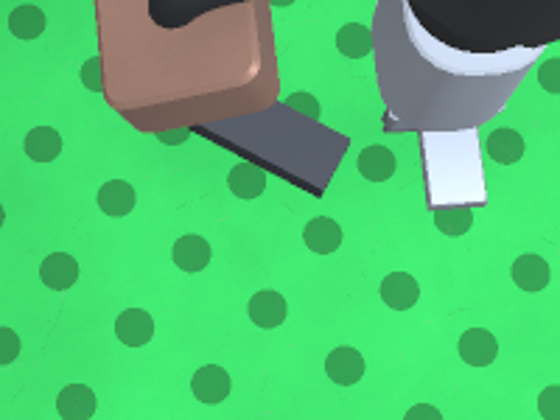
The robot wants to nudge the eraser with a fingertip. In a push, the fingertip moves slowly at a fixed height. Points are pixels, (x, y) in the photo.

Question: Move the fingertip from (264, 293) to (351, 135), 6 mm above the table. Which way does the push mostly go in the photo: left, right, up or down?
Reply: up

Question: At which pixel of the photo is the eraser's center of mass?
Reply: (269, 134)

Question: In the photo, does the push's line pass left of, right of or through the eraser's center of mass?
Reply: Right of it

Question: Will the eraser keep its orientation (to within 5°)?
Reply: No.
